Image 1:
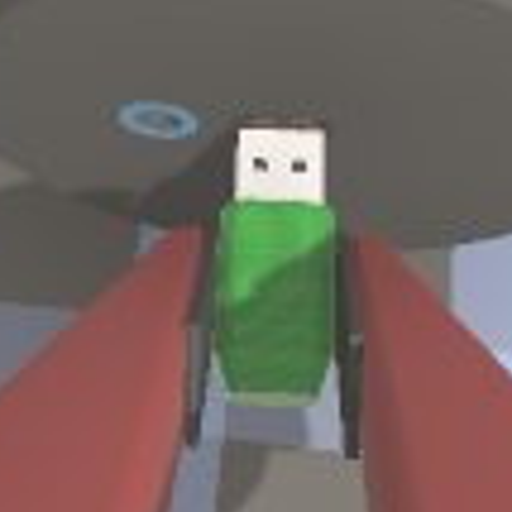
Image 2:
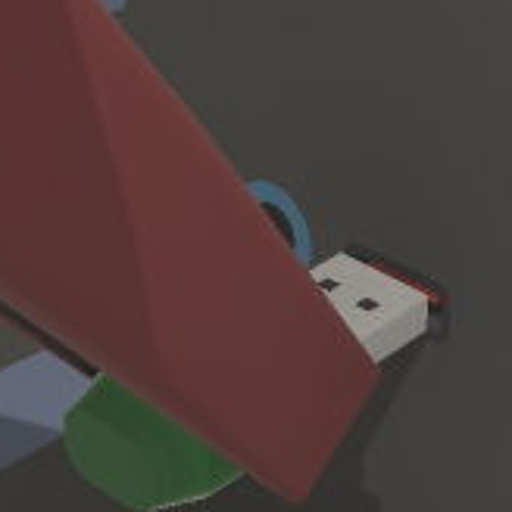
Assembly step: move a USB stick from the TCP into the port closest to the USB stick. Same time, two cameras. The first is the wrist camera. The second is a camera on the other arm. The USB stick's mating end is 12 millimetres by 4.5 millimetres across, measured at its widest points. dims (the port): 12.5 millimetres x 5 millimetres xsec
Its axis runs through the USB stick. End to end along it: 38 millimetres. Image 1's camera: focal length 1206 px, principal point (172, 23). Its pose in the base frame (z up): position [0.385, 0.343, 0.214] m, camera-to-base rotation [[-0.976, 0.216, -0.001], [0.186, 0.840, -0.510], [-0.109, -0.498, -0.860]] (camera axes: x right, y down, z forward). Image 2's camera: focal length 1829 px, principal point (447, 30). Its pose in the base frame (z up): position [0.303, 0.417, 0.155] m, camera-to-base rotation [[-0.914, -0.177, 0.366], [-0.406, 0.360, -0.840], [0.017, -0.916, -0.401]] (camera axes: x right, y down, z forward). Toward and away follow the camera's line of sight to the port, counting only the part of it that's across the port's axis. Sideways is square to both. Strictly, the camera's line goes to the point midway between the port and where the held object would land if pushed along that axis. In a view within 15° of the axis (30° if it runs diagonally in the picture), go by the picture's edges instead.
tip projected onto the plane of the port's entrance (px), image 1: (281, 126)
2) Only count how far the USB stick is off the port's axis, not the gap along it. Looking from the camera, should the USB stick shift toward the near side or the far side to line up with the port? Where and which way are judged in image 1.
Far side
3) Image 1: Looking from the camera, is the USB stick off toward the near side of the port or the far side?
Near side
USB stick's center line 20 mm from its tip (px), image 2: (247, 374)
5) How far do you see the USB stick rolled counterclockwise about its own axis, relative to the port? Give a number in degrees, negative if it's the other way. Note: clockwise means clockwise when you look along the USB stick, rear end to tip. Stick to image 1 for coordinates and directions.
-2.5
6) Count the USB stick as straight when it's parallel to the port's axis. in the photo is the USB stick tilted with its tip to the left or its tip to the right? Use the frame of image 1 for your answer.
left
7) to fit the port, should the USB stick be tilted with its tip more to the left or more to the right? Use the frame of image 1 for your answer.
right
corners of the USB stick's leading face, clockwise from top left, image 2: (341, 250), (429, 294), (427, 331), (340, 286)
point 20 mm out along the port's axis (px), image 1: (273, 259)
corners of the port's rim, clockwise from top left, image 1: (240, 118), (327, 123), (326, 138), (242, 132)
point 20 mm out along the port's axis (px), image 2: (255, 372)
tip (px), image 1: (280, 135)
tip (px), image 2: (384, 290)
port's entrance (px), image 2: (396, 292)
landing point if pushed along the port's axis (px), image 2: (394, 284)
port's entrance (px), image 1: (284, 128)
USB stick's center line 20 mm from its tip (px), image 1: (276, 268)
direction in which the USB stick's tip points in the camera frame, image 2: [0.63, -0.30, 0.72]
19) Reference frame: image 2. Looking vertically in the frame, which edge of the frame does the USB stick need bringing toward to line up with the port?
The bottom edge
